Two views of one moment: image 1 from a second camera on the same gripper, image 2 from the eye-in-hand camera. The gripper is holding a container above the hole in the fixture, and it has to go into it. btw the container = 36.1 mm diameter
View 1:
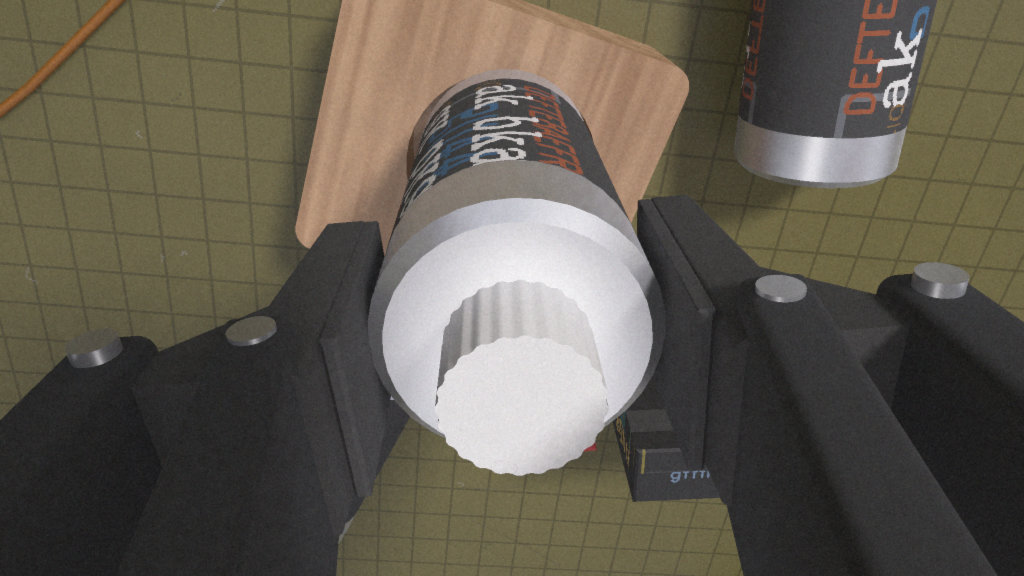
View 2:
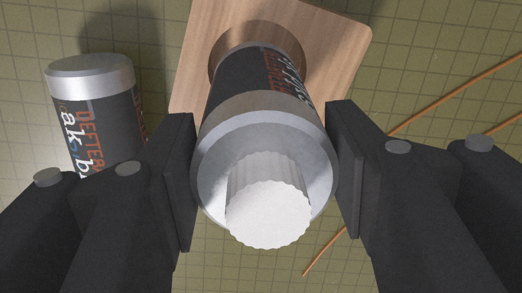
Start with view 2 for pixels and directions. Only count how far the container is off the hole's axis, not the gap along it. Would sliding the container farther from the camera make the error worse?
Yes
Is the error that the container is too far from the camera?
Yes
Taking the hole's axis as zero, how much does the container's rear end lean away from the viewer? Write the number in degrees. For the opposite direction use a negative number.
0
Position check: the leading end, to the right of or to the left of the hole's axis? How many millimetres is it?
1.1 mm left
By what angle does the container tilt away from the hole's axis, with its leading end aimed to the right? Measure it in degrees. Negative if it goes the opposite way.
0
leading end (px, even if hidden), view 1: (505, 152)
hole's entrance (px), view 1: (501, 169)
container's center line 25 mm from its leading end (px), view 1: (507, 192)
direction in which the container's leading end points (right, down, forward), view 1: [-0.03, -0.47, 0.88]
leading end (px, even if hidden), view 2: (255, 82)
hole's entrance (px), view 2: (257, 71)
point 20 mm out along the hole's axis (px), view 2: (258, 86)
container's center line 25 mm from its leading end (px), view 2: (257, 103)
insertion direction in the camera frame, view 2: [-0.04, -0.47, 0.88]
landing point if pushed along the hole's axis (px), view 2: (255, 81)
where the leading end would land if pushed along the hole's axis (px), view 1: (505, 150)
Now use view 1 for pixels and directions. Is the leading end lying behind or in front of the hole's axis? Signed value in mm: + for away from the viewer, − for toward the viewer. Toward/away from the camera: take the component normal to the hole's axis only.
-4.4
